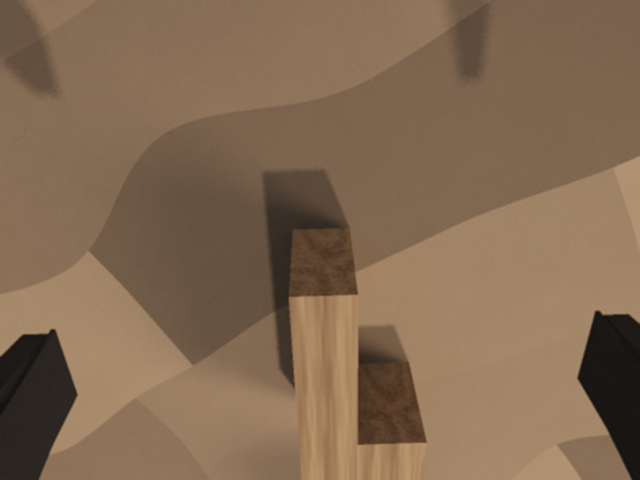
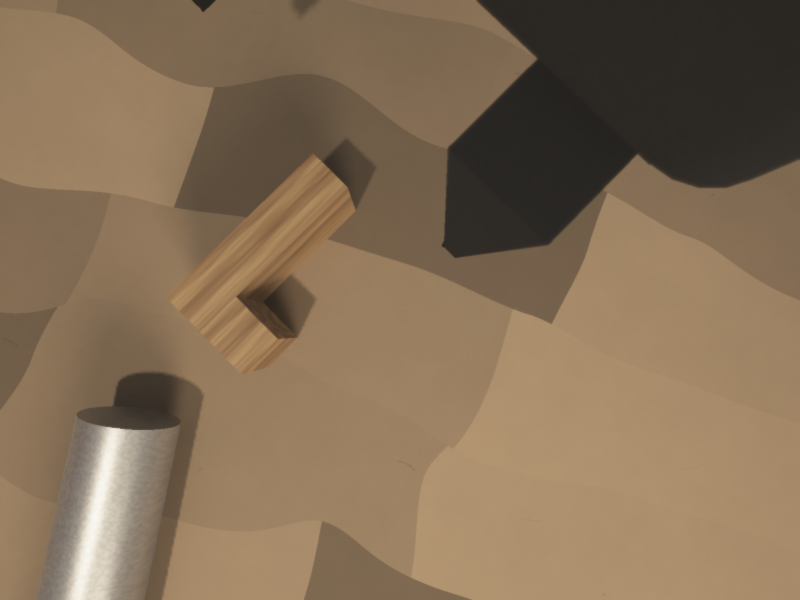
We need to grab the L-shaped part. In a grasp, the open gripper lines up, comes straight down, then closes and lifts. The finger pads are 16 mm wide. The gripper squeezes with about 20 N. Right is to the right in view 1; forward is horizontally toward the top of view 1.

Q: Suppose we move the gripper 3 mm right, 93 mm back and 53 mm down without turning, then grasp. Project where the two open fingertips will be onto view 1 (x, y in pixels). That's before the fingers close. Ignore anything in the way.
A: [191, 458] and [466, 449]

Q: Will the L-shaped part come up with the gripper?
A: No

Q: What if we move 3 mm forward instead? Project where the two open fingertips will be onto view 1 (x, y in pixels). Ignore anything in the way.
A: [64, 352] and [588, 334]
